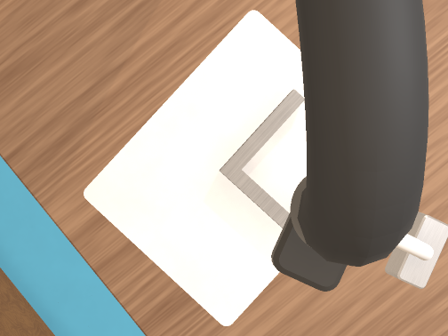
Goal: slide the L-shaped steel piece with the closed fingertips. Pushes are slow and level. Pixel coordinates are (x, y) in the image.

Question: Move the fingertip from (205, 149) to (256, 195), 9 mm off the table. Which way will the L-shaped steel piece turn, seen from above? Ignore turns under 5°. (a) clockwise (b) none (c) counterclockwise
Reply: c
